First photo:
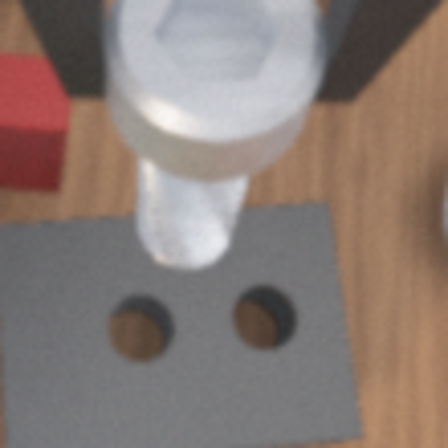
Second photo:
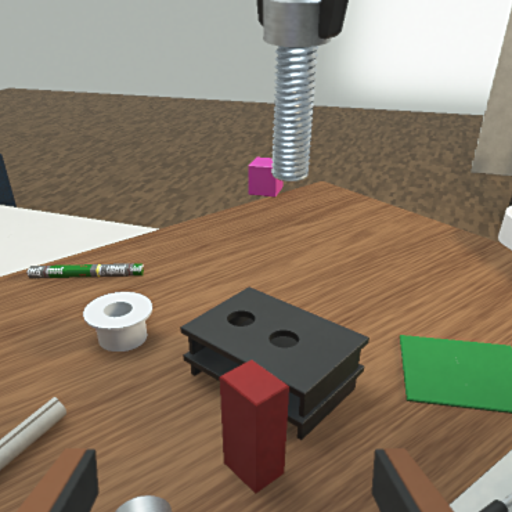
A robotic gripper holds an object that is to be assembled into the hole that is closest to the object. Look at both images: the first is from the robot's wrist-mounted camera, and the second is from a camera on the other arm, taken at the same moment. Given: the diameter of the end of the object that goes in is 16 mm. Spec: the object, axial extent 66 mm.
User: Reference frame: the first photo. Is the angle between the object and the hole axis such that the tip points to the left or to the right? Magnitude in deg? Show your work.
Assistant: Tip at (184, 223)
50 mm back along its center line: (206, 94)
If it were straight, that would be at (242, 125)
The difference has a component of 34.9 px to the left
At about 8.0 px/mm, that's 34.9 / 8.0 = 4.4 mm
Its top leans asin(4.4 / 50) = 5° that way, so its tip points to the right
Final answer: 5° right
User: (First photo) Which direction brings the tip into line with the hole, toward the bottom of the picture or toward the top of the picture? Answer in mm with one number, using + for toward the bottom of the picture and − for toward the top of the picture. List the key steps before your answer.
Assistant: Tip at (184, 223), hole at (141, 328)
Gap along the axis ≈ 90.8 mm
Pushed straight in, it lands at (130, 312)
Its miss has a component of 15.8 px toward the top of the picture
Scale that way ≈ 4.1 px/mm
Offset = 15.8 / 4.1 = 3.9 mm
Final answer: 3.9
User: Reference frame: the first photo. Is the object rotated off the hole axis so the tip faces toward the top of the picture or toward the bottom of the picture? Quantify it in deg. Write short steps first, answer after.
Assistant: Tip at (184, 223)
50 mm back along its center line: (206, 94)
If it were straight, that would be at (242, 125)
The difference has a component of 30.6 px toward the top of the picture
At about 7.63 px/mm, that's 30.6 / 7.63 = 4.0 mm
Its top leans asin(4.0 / 50) = 5° that way, so its tip points toward the bottom of the picture
Final answer: 5° down
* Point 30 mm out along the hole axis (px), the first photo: (155, 307)
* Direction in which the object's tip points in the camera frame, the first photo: [-0.04, 0.37, 0.93]
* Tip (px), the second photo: (289, 174)
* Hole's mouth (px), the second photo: (284, 338)
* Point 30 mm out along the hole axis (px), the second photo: (286, 290)
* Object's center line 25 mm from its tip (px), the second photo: (293, 114)
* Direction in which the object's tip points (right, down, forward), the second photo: [0.02, 0.75, 0.67]
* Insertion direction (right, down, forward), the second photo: [0.02, 0.82, 0.57]
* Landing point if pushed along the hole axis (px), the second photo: (282, 343)
